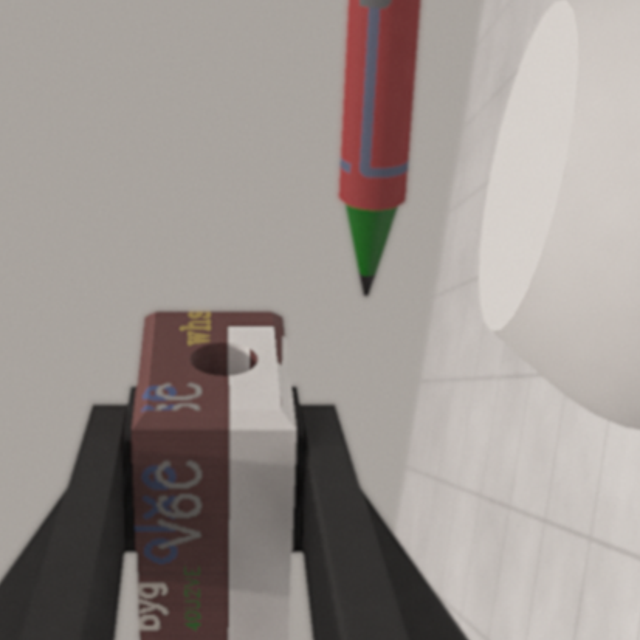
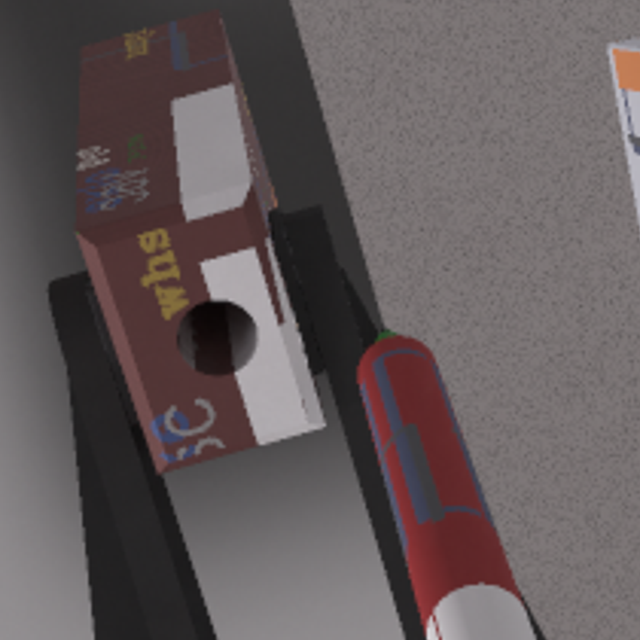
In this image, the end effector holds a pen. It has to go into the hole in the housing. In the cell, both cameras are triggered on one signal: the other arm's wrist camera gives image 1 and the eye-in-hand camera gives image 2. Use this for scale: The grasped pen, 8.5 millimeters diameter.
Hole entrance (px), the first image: (224,358)
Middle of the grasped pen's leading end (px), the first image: (366,295)
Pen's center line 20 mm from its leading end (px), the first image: (375,148)
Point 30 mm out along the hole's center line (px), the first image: (225,145)
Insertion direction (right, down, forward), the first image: [0.00, 0.89, 0.45]
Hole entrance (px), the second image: (217,338)
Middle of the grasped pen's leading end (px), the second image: (384,331)
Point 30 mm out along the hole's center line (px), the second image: (230,439)
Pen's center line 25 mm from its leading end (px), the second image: (410,412)
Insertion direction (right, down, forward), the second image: [-0.15, -0.42, 0.89]
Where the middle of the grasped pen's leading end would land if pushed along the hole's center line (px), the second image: (375,301)
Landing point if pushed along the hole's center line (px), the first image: (361,362)
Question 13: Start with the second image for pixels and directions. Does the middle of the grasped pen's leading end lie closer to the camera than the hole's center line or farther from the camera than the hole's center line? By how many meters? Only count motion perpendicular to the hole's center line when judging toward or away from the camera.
0.0005 m closer
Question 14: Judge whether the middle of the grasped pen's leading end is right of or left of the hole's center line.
Right
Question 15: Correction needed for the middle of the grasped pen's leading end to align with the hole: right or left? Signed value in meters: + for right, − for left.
-0.0184
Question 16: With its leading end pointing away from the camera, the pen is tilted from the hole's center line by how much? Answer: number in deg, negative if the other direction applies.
0.8
